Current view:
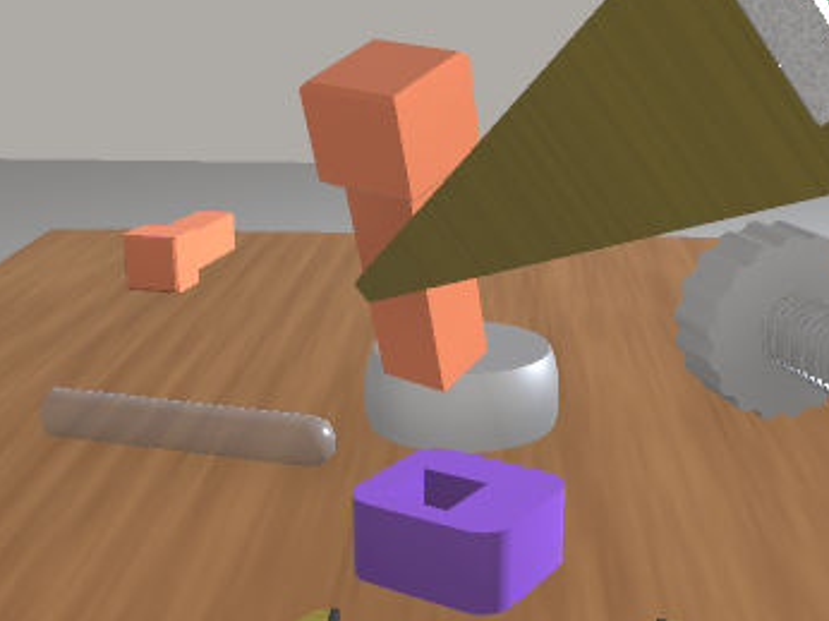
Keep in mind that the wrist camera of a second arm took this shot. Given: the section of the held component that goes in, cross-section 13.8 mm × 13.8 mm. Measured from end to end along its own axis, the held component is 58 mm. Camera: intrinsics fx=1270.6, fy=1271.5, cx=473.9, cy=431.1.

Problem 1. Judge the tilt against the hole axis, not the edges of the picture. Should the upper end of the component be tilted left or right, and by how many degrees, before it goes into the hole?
Right, 8 degrees

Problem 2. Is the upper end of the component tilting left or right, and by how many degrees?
Left, 8 degrees

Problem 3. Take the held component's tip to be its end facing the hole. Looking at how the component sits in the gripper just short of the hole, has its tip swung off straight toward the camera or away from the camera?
Its tip has swung 17° away from the camera.

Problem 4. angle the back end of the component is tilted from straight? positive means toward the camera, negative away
+17°
